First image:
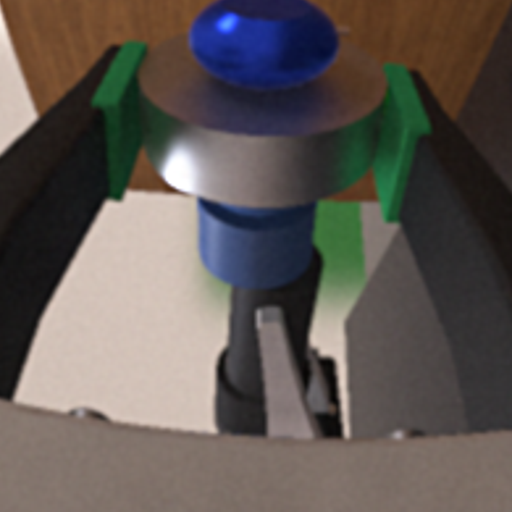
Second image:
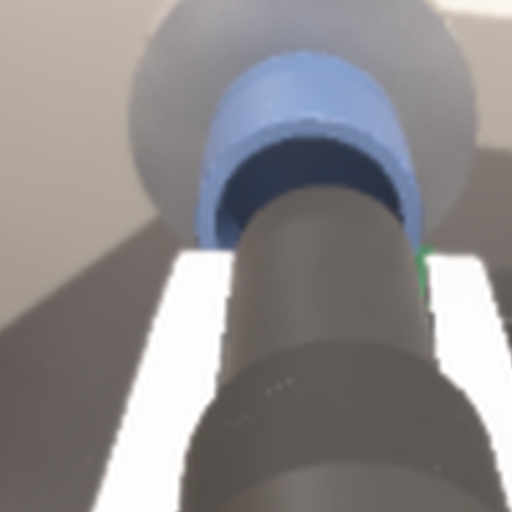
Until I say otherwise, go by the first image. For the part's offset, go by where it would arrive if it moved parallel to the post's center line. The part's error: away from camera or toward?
Away from the camera.
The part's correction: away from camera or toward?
Toward the camera.
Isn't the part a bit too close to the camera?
No
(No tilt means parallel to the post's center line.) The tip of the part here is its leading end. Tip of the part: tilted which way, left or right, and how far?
2° to the right
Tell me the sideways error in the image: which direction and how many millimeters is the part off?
Left, 6.7 mm
